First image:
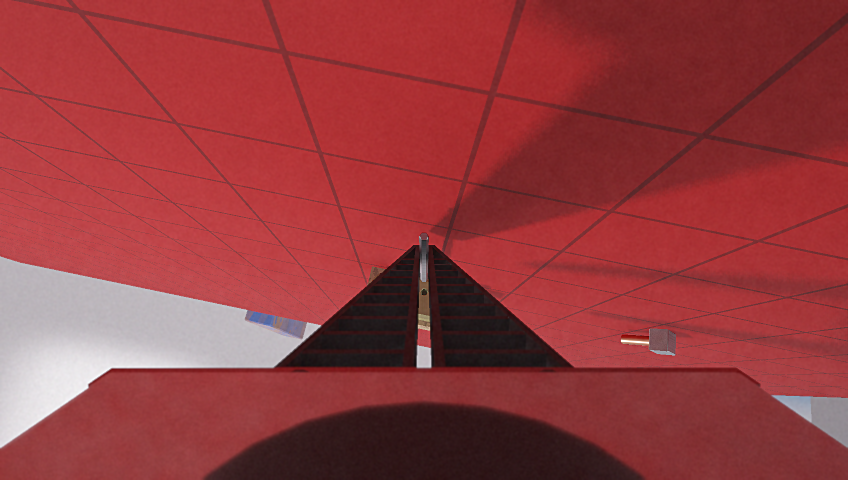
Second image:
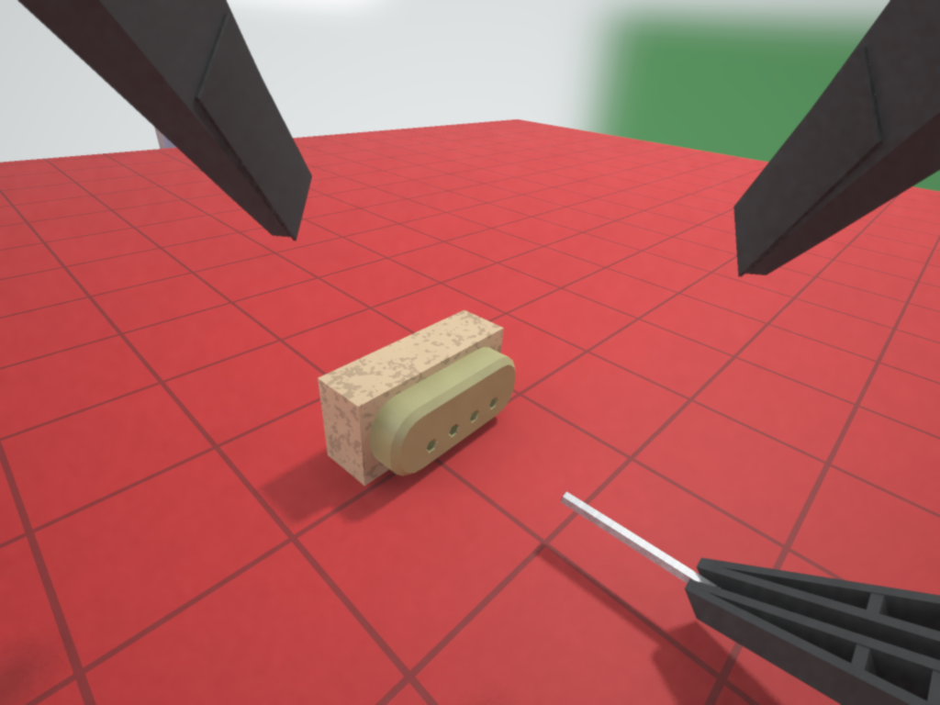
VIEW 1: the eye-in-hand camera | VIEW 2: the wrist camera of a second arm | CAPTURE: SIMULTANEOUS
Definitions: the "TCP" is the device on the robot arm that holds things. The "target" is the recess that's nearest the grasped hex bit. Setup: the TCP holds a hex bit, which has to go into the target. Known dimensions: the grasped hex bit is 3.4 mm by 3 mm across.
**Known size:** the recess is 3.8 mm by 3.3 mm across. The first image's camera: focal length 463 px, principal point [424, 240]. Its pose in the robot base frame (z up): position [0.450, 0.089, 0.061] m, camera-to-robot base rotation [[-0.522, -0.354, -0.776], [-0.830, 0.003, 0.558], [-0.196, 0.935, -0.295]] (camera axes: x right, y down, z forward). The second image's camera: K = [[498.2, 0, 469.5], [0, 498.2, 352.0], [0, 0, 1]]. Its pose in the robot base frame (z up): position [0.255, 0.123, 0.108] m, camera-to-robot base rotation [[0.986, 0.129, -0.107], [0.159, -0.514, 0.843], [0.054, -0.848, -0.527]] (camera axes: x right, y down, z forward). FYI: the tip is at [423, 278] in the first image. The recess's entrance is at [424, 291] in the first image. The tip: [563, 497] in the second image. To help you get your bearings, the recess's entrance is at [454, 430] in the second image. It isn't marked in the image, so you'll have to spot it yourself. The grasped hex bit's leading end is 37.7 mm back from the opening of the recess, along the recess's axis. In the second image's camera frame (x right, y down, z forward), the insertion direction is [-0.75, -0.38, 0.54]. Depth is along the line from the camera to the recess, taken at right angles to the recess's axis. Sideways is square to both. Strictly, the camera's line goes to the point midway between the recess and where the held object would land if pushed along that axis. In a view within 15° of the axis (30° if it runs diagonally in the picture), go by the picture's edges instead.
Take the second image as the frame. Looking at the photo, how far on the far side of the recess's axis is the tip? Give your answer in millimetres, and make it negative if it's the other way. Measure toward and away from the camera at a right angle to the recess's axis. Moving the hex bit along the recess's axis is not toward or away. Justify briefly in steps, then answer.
Tip at [563, 497], recess at [454, 430]
Gap along the axis ≈ 37.7 mm
Pushed straight in, it lands at [454, 427]
Its miss has a component of 1.3 px nearer to the camera
Scale that way ≈ 1.7 px/mm
Offset = 1.3 / 1.7 = 0.8 mm
So: -0.8
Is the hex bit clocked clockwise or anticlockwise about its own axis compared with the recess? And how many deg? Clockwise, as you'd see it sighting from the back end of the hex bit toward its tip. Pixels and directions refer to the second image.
Hard to tell from this view: probably between 16° clockwise and 18° anticlockwise. I'd look again from closer, or from another side.
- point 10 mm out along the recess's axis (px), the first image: [424, 288]
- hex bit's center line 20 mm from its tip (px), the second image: [637, 543]
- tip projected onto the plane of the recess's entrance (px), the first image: [423, 293]
